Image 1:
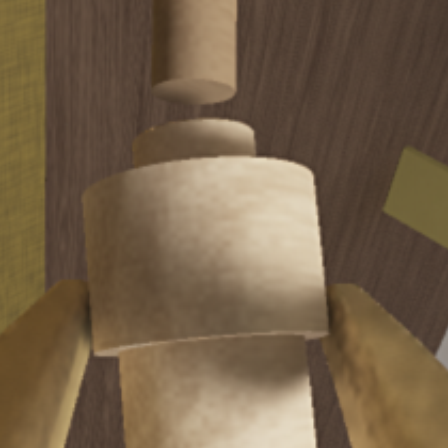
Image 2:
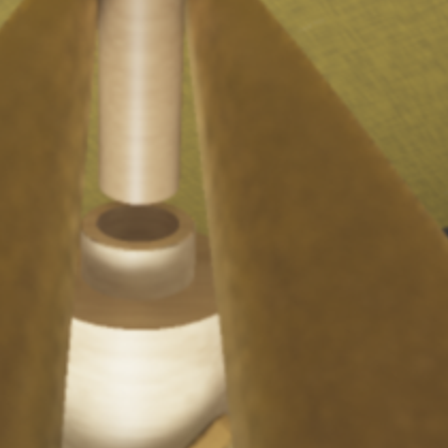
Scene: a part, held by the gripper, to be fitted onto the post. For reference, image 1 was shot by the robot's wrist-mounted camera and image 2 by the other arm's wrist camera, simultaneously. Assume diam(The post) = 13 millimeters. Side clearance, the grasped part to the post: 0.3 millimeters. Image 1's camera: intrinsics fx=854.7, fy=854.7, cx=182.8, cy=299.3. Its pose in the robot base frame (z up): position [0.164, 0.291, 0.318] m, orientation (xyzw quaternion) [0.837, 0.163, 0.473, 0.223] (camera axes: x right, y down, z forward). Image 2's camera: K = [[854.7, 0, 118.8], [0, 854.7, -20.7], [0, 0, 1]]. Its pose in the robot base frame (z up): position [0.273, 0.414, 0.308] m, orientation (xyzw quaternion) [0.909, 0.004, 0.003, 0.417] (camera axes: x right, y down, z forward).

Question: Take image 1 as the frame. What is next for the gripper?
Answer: Swing the part's rear end 5.9 deg left and 3.2 deg to the far side, pivoting on its leading end. Then push it straight on.
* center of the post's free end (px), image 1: [193, 92]
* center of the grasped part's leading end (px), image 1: [192, 138]
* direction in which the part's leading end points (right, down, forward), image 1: [-0.08, -0.99, 0.12]
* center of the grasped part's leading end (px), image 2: [137, 222]
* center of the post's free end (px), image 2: [139, 182]
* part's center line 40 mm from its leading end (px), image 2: [136, 442]
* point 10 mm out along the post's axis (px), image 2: [138, 236]
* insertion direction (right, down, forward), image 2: [0.01, -0.96, -0.28]
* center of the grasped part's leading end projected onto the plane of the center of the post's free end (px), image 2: [138, 182]
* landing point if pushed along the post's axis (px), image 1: [193, 91]

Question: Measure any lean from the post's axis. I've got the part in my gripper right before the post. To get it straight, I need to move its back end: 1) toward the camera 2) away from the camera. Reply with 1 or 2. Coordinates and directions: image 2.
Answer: 2
